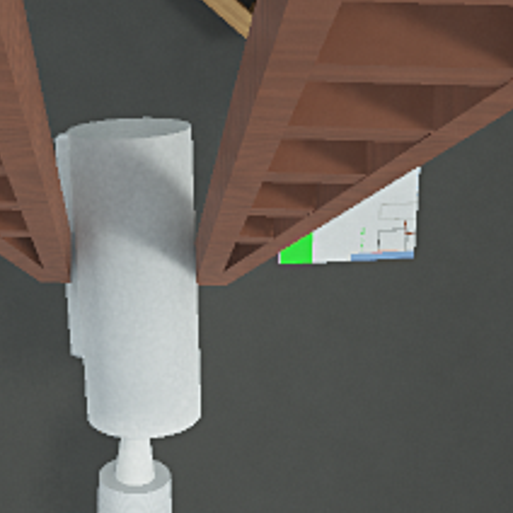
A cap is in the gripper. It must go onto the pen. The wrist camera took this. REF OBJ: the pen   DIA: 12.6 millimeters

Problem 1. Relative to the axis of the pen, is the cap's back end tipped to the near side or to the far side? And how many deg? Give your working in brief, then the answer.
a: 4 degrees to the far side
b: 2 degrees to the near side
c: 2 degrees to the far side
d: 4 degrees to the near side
Leading end at (144, 415)
30 mm back along its center line: (134, 220)
If it were straight, that would be at (147, 223)
The difference has a component of 4.5 px to the far side
At about 2.23 px/mm, that's 4.5 / 2.23 = 2.0 mm
Its back end leans asin(2.0 / 30) = 4° that way, so its leading end points to the near side
=> a

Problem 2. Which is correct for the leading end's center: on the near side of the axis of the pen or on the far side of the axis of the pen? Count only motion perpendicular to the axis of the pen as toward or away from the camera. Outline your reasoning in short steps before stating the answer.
Leading end at (144, 415), pen at (135, 423)
Gap along the axis ≈ 3.9 mm
Pushed straight on, it lands at (144, 437)
Its miss has a component of 14.4 px to the near side
Scale that way ≈ 3.16 px/mm
Offset = 14.4 / 3.16 = 4.6 mm
=> Near side

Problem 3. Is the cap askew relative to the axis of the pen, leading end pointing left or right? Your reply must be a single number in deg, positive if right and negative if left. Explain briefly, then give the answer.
Leading end at (144, 415)
30 mm back along its center line: (134, 220)
If it were straight, that would be at (147, 223)
The difference has a component of 13.0 px left
At about 7.17 px/mm, that's 13.0 / 7.17 = 1.8 mm
Its back end leans asin(1.8 / 30) = 3° that way, so its leading end points right
=> 3
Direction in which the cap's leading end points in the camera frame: [0.05, 0.94, 0.35]
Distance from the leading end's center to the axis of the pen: 4.8 mm
